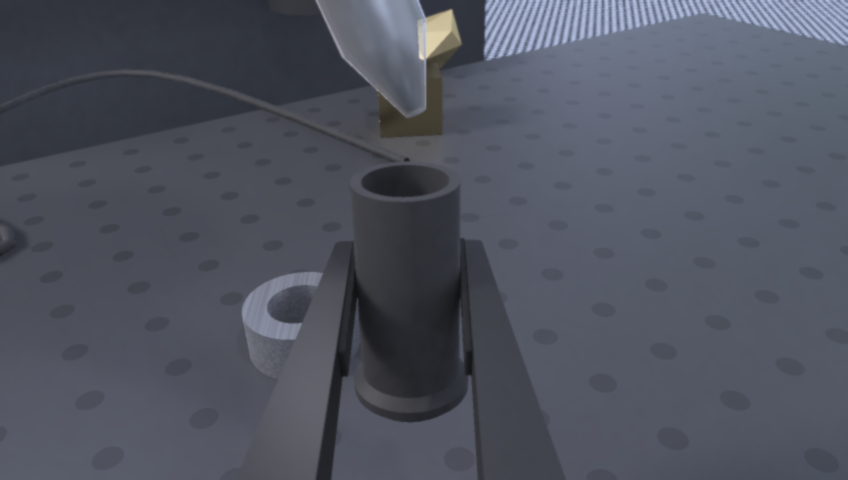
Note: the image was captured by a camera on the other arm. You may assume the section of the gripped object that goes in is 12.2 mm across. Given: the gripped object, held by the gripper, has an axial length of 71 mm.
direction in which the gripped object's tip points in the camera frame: [0.39, 0.83, 0.39]
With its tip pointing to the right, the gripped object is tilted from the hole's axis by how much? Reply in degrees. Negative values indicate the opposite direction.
22
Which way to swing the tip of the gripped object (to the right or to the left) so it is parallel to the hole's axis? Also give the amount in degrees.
left, 22 degrees
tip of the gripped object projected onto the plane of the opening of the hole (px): (417, 176)
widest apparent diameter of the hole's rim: 89 px
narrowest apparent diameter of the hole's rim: 32 px
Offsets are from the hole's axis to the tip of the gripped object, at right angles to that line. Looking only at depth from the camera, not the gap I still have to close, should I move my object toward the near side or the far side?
Toward the near side.
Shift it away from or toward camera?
Toward
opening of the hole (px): (405, 180)
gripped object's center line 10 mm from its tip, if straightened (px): (414, 39)
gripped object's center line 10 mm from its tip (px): (386, 44)
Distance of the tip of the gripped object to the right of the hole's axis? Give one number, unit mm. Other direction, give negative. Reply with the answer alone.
1.7
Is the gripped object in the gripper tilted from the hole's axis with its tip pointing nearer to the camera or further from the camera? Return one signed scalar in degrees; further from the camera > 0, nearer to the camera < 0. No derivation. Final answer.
-1
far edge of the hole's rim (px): (405, 165)
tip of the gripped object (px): (415, 112)
